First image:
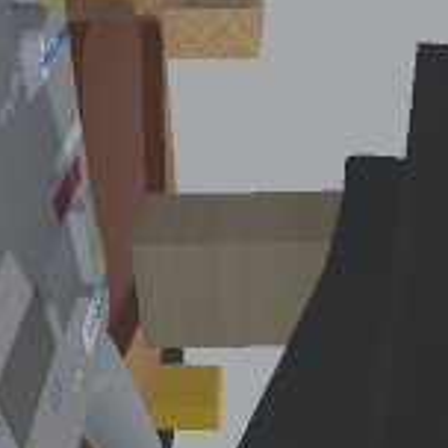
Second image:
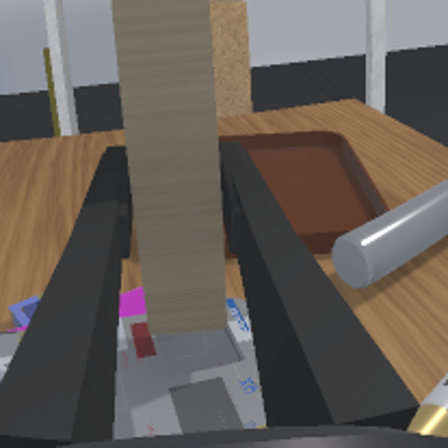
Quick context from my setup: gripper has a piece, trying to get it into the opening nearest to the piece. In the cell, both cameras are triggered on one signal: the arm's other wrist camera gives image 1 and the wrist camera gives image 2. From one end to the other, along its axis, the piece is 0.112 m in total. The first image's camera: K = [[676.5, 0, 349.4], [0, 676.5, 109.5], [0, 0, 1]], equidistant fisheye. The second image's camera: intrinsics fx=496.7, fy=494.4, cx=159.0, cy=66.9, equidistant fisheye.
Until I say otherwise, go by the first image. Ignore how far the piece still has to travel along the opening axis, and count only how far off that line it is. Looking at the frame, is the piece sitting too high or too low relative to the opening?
Too high

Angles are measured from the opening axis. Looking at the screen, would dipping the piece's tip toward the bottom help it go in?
No

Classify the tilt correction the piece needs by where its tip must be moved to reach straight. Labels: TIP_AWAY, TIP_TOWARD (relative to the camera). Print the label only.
TIP_AWAY

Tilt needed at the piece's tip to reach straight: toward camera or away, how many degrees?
Away, 2°

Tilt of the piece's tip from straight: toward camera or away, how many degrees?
Toward, 2°
